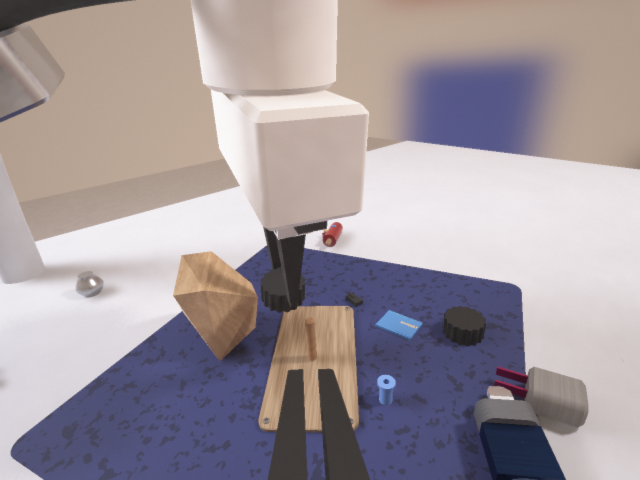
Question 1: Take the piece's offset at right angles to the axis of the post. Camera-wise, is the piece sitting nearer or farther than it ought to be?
farther
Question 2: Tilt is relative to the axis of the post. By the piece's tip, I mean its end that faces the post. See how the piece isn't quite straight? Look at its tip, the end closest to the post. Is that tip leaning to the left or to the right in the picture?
Left
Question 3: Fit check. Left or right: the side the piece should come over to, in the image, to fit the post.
Right
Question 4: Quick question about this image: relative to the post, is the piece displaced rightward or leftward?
It's displaced leftward.
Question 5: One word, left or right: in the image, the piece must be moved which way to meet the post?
right
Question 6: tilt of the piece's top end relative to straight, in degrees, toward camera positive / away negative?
+9°
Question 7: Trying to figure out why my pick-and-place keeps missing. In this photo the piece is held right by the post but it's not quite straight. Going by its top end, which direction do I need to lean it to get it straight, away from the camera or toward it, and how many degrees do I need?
Away from the camera, 9°
